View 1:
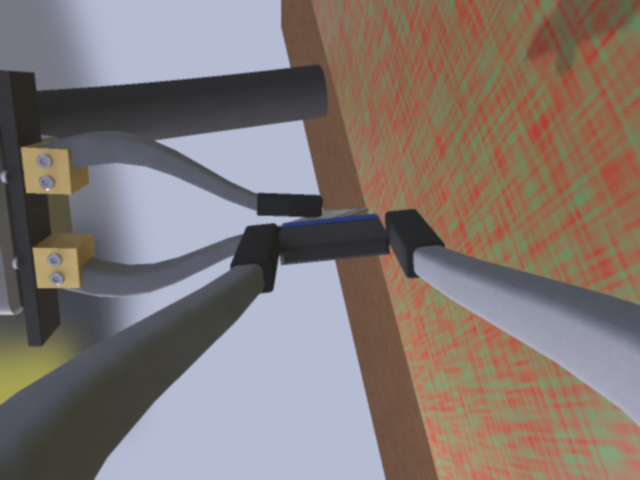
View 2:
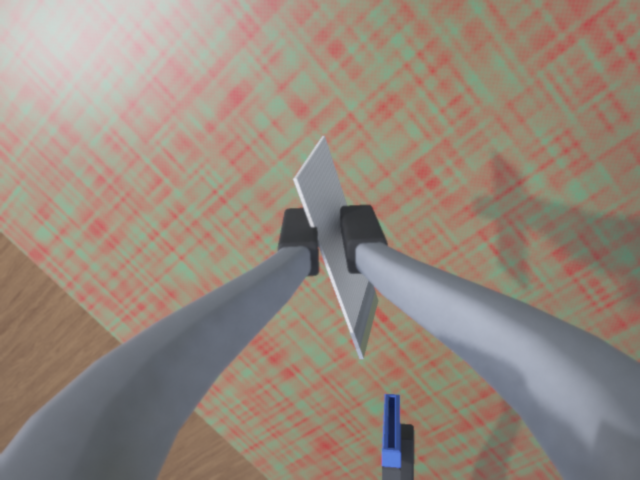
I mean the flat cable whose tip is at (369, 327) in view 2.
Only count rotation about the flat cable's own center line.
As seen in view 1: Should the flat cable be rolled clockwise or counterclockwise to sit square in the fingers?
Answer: Clockwise
